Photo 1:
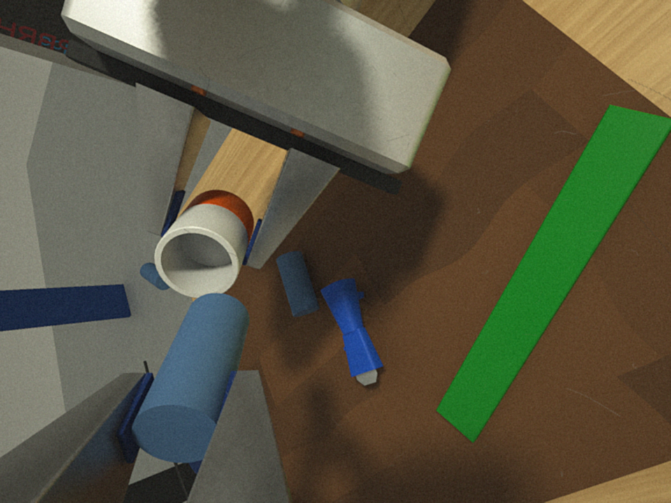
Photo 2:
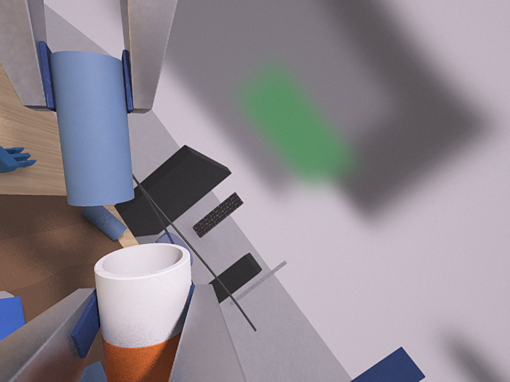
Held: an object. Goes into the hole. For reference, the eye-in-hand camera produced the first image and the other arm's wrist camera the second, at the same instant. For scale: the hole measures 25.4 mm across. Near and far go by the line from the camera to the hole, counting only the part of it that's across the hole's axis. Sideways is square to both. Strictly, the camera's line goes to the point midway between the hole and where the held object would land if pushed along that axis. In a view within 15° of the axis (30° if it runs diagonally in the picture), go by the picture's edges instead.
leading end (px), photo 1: (218, 318)
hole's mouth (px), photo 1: (196, 264)
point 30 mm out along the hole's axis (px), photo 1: (169, 314)
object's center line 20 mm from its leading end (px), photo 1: (203, 361)
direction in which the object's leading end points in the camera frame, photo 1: [-0.04, -0.46, 0.88]
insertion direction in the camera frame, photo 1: [-0.04, -0.46, 0.88]
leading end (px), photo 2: (102, 199)
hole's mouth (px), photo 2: (144, 258)
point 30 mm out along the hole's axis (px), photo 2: (136, 168)
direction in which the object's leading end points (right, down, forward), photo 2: [0.01, 0.98, 0.17]
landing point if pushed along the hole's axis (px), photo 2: (108, 254)
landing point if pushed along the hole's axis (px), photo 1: (230, 286)

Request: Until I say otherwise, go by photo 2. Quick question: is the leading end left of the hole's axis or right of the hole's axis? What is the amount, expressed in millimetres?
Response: 11.1 mm left

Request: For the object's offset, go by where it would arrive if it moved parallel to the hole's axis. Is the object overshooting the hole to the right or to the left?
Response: left

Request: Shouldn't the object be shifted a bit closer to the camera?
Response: Yes

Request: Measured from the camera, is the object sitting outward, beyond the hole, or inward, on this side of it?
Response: Outward
